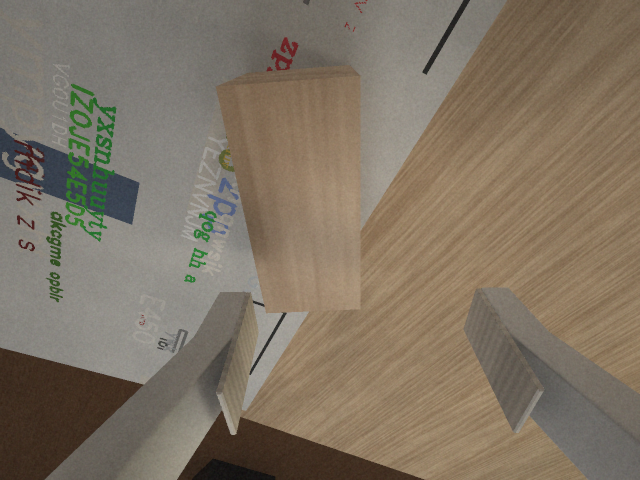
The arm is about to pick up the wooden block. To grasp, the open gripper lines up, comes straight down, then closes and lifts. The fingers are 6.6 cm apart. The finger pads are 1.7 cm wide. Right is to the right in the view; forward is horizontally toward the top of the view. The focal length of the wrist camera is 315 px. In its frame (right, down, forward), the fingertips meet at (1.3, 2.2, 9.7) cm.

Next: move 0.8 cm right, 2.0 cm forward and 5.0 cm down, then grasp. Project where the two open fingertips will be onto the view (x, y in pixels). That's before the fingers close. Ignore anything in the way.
(291, 189) and (452, 185)

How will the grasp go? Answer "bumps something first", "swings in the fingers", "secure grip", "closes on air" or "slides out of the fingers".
bumps something first

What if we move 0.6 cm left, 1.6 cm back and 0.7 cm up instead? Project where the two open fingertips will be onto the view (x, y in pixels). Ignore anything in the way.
(238, 364) and (446, 362)

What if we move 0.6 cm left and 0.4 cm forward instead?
(234, 303) and (452, 300)

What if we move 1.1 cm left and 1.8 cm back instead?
(229, 350) and (422, 348)
